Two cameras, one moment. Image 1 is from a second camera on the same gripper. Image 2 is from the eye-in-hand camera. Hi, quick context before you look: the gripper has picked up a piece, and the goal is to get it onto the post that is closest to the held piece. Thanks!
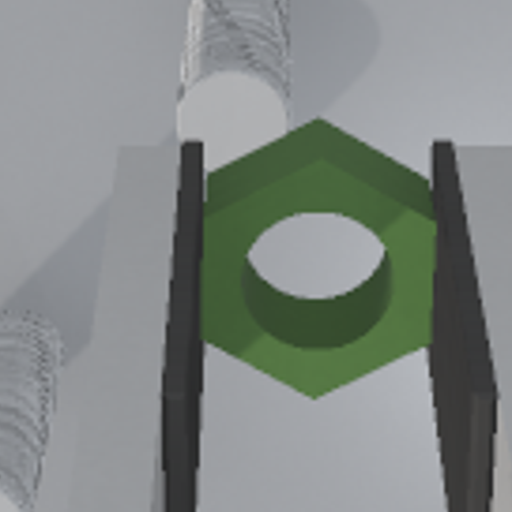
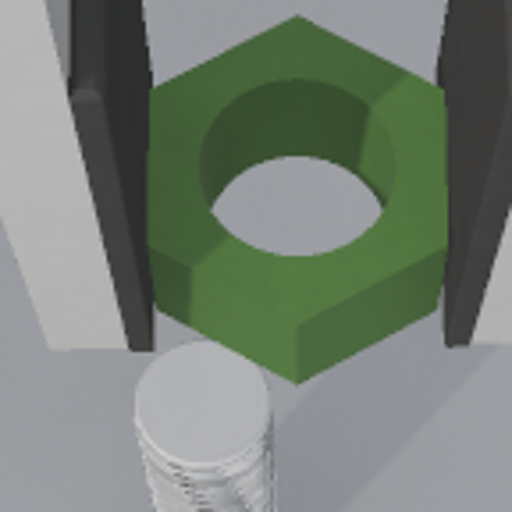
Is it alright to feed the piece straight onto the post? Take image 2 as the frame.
No. Move the piece 6.4 mm to the left. Then guide it straight on.
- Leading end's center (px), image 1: (315, 233)
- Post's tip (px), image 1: (233, 124)
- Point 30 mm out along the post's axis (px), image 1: (225, 269)
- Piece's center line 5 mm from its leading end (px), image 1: (316, 261)
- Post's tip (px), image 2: (203, 401)
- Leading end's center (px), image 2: (297, 238)
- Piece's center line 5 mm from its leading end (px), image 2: (297, 197)
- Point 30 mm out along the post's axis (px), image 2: (180, 190)
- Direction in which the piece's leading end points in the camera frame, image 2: [0.00, 0.27, 0.96]
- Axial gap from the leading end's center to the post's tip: 23.8 mm
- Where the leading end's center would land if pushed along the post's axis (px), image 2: (296, 398)
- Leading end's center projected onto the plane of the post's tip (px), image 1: (310, 122)
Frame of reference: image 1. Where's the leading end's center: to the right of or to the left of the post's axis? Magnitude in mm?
6.4 mm right
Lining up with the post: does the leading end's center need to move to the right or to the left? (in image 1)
Left
